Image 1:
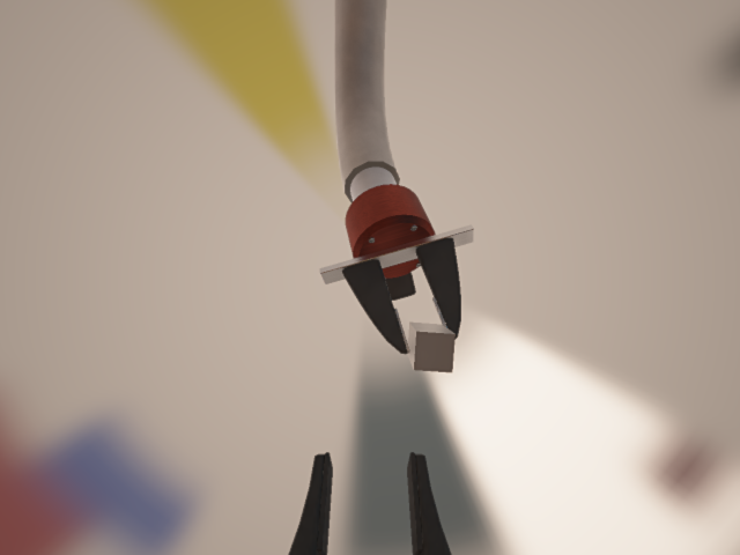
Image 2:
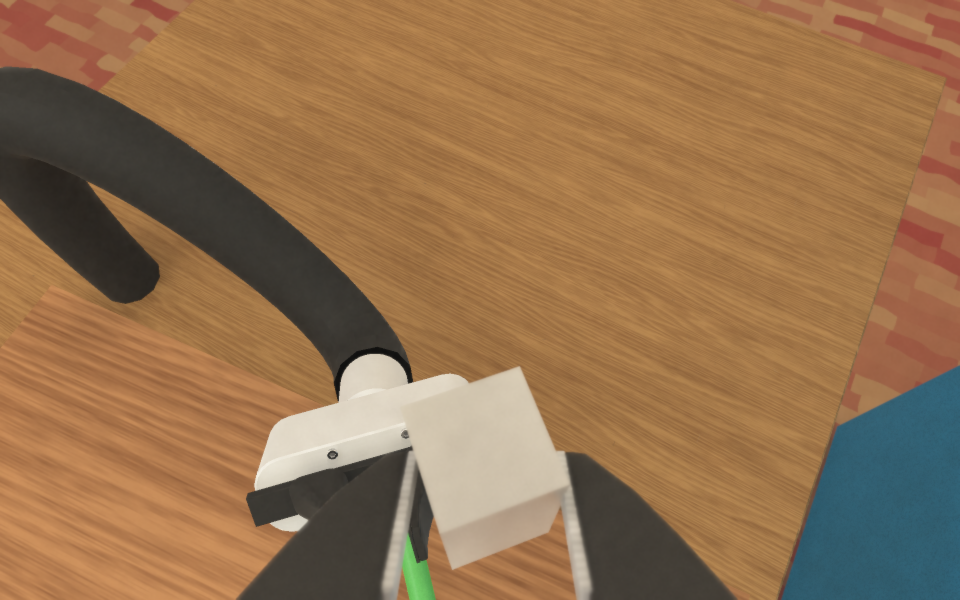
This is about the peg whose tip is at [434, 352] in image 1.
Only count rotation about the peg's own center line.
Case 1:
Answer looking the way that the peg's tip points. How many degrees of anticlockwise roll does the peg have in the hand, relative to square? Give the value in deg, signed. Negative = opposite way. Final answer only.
20
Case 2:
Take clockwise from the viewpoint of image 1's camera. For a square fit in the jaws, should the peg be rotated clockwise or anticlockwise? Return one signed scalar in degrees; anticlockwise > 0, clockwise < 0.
20
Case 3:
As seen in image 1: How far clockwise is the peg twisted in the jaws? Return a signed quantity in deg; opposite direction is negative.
20
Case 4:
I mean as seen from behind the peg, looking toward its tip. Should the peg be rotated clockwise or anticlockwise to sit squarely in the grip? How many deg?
20 degrees clockwise
